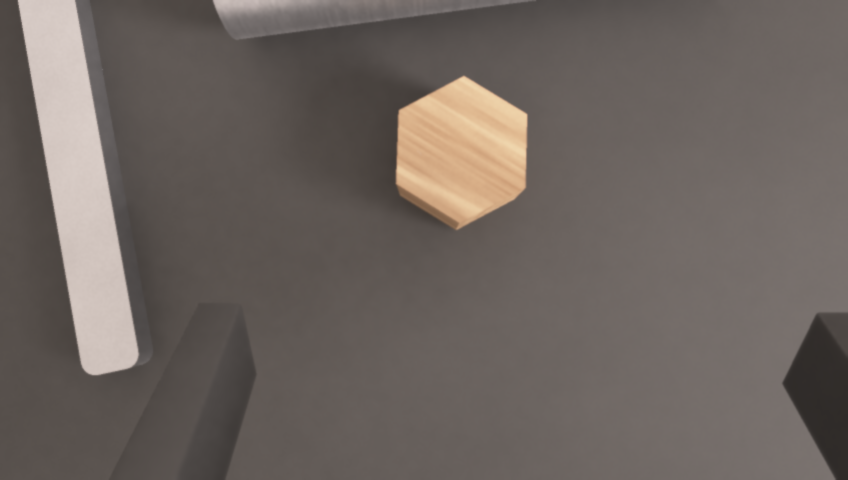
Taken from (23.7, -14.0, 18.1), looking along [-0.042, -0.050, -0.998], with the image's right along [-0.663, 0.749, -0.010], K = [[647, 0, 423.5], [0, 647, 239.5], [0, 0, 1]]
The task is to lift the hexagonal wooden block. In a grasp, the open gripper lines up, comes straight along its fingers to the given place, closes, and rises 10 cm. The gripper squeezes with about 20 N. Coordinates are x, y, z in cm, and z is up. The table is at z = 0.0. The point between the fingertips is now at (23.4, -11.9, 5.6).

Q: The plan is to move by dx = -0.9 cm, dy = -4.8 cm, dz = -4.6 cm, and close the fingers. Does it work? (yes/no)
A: yes
